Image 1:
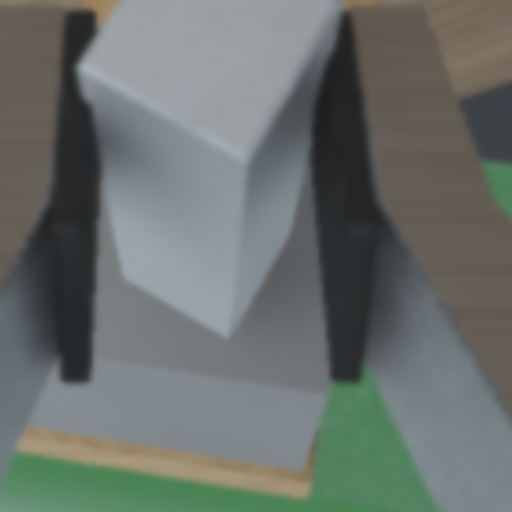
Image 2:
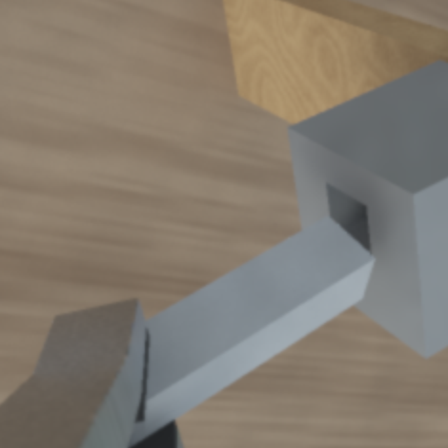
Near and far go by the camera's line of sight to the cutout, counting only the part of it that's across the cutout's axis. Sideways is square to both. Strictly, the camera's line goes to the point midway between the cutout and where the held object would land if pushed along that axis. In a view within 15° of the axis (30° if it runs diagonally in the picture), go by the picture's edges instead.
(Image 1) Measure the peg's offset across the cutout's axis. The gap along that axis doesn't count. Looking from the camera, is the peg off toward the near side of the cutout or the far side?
Near side

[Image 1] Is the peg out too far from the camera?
No

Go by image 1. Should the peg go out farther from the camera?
Yes

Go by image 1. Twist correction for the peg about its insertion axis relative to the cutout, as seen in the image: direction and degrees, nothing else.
counterclockwise 21°

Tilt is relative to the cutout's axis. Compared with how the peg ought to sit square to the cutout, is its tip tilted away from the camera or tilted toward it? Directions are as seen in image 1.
Away from the camera

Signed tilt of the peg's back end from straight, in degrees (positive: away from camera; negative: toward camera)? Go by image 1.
-6°

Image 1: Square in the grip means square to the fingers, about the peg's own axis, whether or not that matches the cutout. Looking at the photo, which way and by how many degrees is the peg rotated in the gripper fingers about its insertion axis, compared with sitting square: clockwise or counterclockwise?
clockwise, 30°
